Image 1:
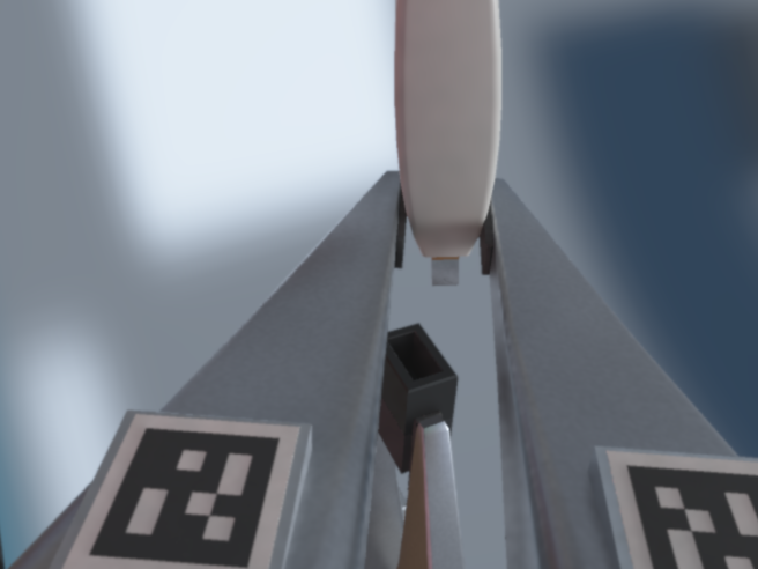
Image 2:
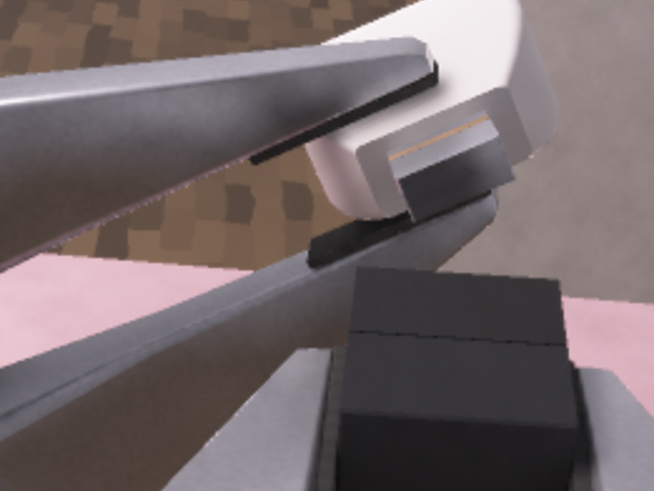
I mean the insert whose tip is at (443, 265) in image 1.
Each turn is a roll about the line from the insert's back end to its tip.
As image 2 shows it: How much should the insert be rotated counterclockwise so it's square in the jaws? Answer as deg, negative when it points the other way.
3
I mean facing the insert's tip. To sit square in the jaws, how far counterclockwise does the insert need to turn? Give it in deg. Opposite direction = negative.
3
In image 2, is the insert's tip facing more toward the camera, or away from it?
Toward
